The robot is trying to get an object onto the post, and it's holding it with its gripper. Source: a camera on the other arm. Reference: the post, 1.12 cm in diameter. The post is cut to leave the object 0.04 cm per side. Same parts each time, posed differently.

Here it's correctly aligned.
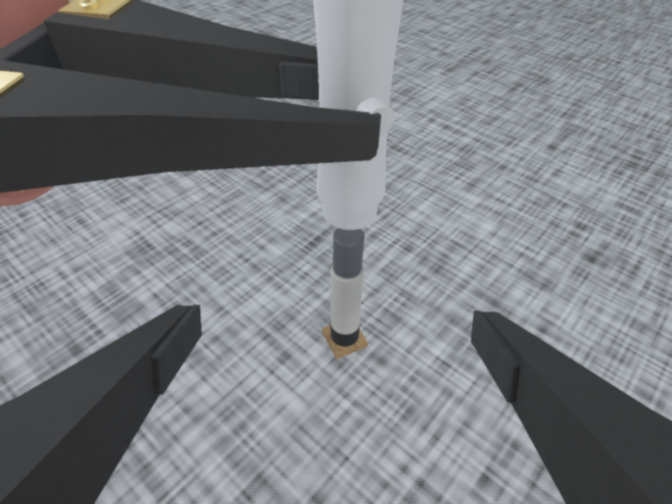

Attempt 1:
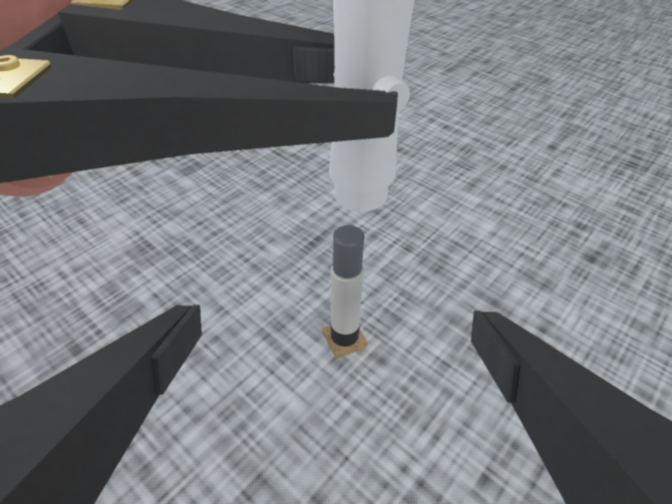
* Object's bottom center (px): (360, 195)
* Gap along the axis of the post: 11 mm

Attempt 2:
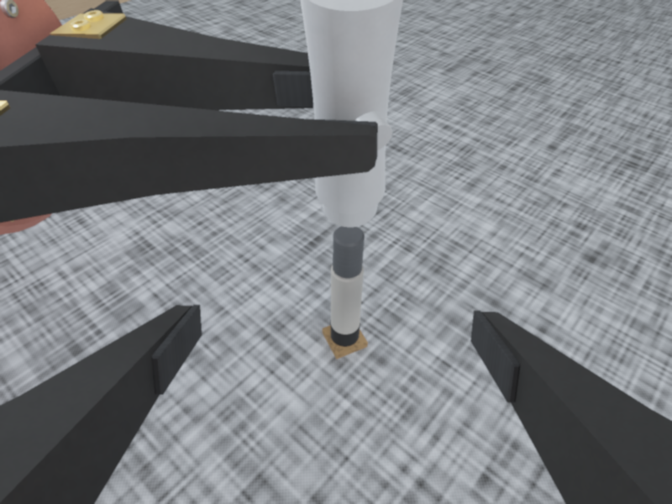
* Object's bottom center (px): (349, 205)
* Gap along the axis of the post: 13 mm

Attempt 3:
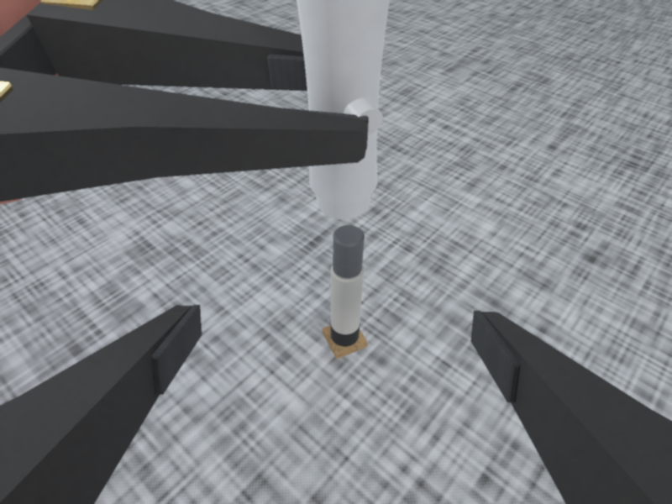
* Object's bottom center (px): (343, 200)
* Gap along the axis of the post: 12 mm

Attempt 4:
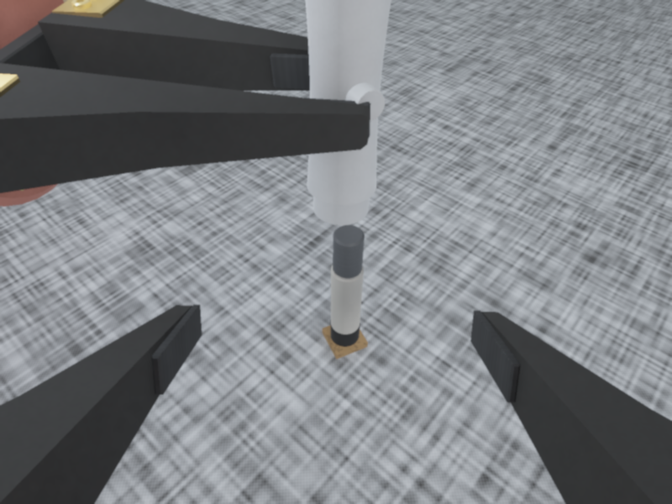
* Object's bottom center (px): (340, 208)
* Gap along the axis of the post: 13 mm

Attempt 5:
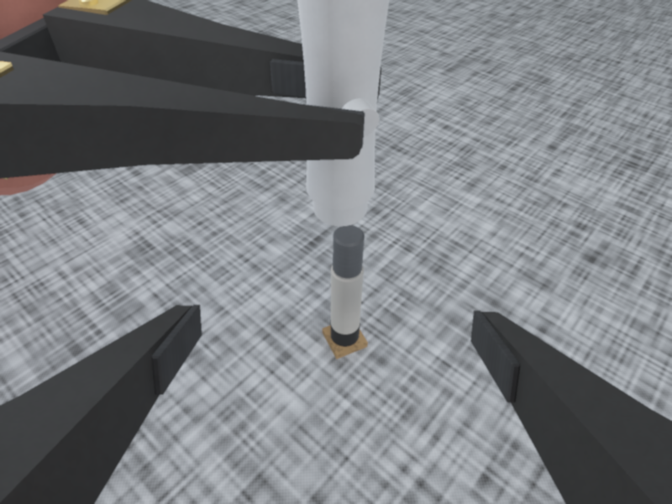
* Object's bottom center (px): (340, 207)
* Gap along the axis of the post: 11 mm

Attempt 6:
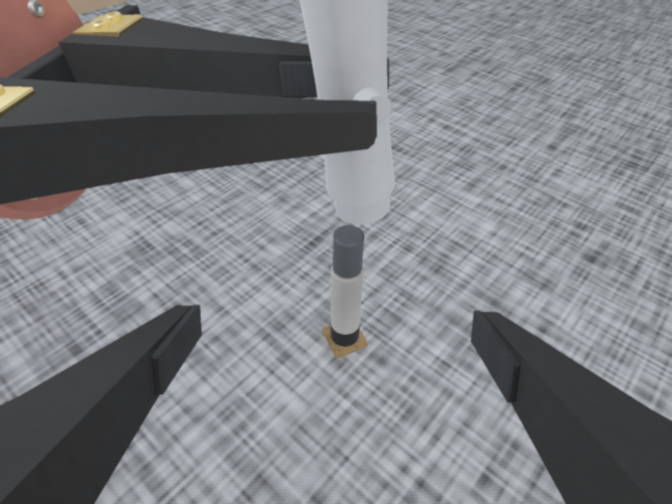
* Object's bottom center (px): (362, 207)
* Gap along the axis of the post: 12 mm

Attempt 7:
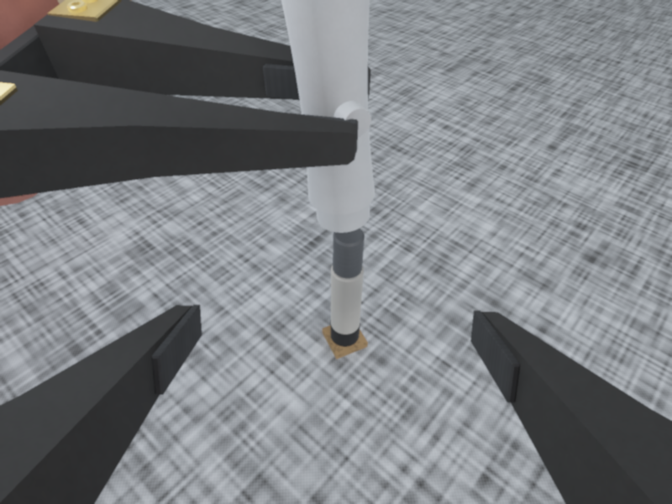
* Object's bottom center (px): (343, 215)
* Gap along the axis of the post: 6 mm
